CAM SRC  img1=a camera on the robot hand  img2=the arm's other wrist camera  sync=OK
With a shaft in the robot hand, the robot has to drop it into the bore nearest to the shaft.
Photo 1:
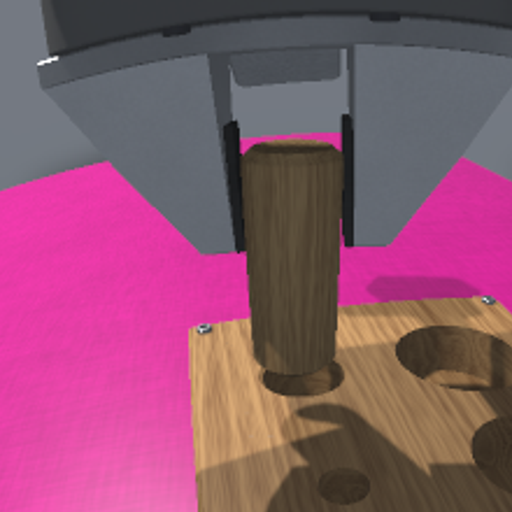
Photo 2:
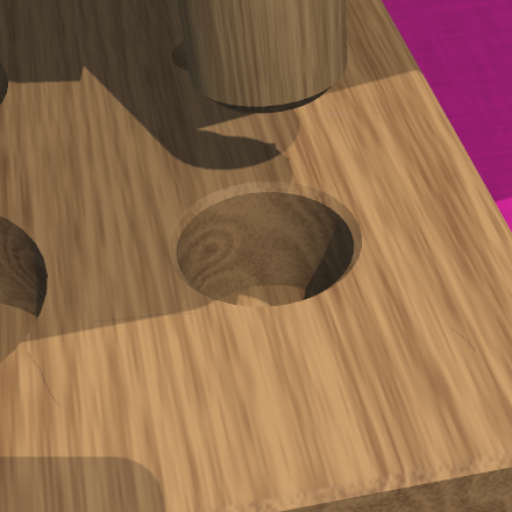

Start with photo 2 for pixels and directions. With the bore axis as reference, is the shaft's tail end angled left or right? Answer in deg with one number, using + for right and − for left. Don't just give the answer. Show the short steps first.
Lower end at (269, 81)
10 mm back along its center line: (262, 2)
If it were straight, that would be at (265, 4)
The difference has a component of 3.7 px left
At about 8.33 px/mm, that's 3.7 / 8.33 = 0.4 mm
Its tail end leans asin(0.4 / 10) = 2° that way, so its lower end points right
=> -2

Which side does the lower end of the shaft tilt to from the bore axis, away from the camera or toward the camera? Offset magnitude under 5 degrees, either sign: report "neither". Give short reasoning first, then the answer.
Lower end at (269, 81)
10 mm back along its center line: (262, 2)
If it were straight, that would be at (265, 4)
The difference has a component of 2.5 px away from the camera
At about 4.08 px/mm, that's 2.5 / 4.08 = 0.6 mm
Its tail end leans asin(0.6 / 10) = 3° that way, so its lower end points toward the camera
=> neither

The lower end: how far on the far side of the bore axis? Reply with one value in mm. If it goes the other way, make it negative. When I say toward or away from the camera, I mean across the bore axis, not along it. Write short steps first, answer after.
Photo 2: lower end at (269, 81), bore at (264, 240)
Photo 1: lower end at (294, 357), bore at (303, 372)
Let g be the gap along the axis, d the offset away from photo 2's camera, and s the offset to the right in photo 2
s ≈ 1.8 mm
In photo 2 it looks 19.8 mm out along the axis: 0.78 g + 0.63 d - 0.01 s = 19.8
In photo 1 it looks 3.7 mm out along the axis: 0.85 g - 0.53 d = 3.7
Solving: g = 13.5 mm, d = 14.7 mm
=> +14.7

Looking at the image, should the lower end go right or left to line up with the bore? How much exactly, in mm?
1.8 mm left

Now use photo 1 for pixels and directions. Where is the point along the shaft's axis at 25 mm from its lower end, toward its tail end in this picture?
(293, 265)

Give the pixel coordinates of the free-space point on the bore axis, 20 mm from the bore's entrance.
(299, 308)

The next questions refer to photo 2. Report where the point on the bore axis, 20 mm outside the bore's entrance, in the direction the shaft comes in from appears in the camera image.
(255, 99)

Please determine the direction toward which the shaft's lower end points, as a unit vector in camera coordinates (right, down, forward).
[0.08, 0.67, 0.73]

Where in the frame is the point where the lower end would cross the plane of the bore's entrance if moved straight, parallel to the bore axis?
(274, 171)

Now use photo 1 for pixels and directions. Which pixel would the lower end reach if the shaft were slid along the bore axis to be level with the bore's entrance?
(297, 402)
